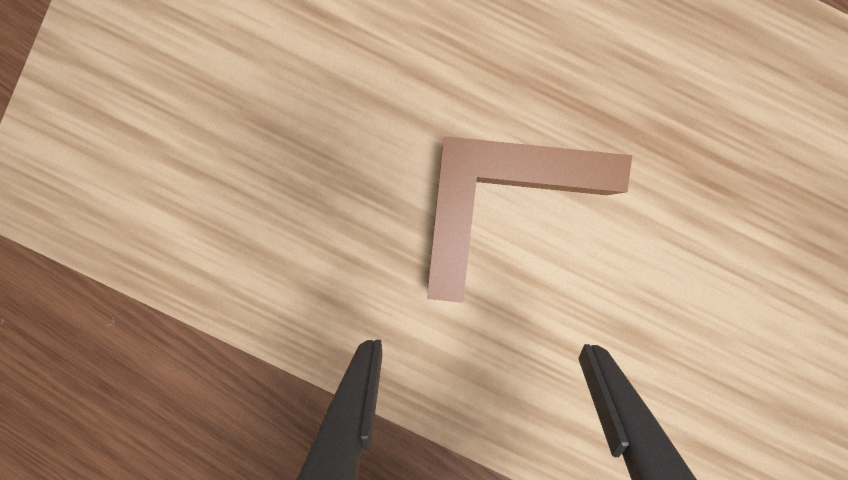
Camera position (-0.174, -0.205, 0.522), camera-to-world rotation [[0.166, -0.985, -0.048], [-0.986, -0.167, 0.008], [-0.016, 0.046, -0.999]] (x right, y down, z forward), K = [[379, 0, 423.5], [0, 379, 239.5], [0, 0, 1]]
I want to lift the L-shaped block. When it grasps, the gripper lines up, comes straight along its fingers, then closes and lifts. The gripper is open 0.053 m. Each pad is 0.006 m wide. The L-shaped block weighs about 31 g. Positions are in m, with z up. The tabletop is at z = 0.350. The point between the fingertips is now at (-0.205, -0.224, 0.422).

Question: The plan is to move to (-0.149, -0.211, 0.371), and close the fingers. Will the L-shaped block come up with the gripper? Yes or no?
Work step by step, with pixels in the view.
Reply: Open fingertips: (387, 161) and (521, 163)
Their height above the table: 0.021 m
Way in: clear.
Between the pads: nothing. They close 0.001 m short of it.
Answer: No

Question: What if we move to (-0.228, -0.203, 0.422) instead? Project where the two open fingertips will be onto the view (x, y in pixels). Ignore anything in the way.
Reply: (290, 414) and (485, 419)

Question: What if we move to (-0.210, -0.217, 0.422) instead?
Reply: (352, 358) and (550, 362)

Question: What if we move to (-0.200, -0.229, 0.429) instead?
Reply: (400, 336) and (612, 341)

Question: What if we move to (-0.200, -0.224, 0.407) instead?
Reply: (391, 313) and (564, 317)

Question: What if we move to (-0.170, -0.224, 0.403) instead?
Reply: (407, 219) and (576, 221)

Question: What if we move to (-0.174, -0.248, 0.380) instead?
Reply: (472, 239) and (615, 241)
